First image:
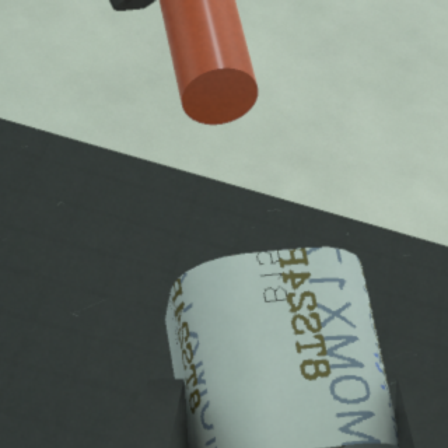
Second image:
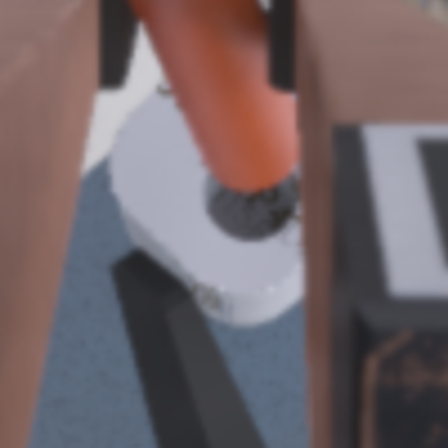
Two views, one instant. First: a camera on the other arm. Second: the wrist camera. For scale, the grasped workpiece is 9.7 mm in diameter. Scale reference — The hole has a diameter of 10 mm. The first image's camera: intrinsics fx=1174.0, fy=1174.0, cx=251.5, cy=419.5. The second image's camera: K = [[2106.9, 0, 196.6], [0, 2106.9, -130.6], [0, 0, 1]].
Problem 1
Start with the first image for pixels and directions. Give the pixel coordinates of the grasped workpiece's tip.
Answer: (220, 97)
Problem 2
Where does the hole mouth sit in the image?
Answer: (255, 285)
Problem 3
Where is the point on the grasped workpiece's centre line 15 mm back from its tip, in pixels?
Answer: (199, 11)
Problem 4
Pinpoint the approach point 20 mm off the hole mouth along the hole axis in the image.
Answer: (227, 136)
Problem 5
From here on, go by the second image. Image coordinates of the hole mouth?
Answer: (251, 193)
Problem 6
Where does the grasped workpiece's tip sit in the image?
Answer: (250, 139)
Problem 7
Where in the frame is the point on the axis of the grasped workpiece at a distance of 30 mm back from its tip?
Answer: (201, 9)
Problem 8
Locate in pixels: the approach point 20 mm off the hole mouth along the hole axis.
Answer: (250, 152)
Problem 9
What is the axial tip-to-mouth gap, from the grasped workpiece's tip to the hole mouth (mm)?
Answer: 26 mm
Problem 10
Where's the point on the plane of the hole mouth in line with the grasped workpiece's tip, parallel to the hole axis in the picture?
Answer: (251, 194)
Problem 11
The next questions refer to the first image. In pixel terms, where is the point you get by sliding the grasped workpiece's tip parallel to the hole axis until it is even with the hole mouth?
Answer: (255, 284)
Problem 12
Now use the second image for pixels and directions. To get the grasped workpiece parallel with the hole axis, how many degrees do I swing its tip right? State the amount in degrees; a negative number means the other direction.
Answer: -7
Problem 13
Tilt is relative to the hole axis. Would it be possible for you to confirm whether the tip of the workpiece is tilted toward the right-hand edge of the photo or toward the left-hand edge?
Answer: It is tilted toward the right-hand edge.
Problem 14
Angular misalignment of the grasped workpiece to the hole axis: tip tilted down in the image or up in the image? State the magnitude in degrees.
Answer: Down, 8 degrees
